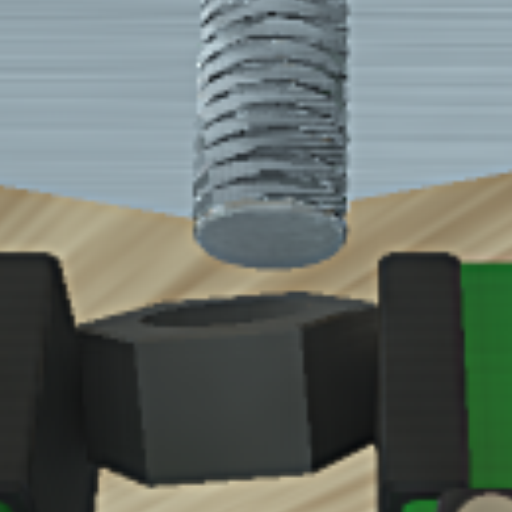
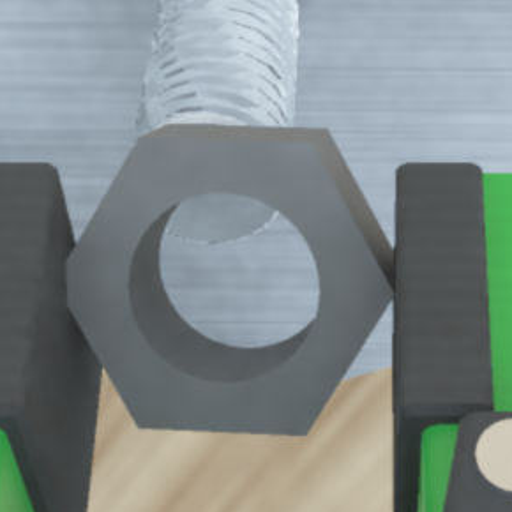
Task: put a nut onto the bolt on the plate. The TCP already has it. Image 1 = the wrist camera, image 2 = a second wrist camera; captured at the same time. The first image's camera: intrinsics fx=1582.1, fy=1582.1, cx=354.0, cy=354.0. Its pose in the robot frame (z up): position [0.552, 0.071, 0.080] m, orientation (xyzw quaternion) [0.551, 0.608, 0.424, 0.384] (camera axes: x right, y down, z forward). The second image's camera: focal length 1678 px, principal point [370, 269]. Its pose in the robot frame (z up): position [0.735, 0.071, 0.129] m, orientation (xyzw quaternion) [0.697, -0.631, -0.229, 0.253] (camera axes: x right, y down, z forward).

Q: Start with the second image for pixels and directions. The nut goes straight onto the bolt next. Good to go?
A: No. Tilt the nut's rear end 8° right and 29° to the far side, pivoting on its leading end. Move the nut 3 mm left and 1 mm to the near side. Then push it straight on.
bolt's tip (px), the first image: [270, 241]
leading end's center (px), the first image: [225, 312]
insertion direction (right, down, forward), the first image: [0.00, -0.94, 0.35]
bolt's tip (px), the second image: [208, 184]
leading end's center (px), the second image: [246, 261]
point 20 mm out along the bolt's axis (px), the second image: [185, 373]
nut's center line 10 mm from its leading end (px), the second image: [223, 288]
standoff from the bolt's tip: 7 mm
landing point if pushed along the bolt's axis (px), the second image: [251, 204]
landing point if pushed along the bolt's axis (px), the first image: [227, 230]
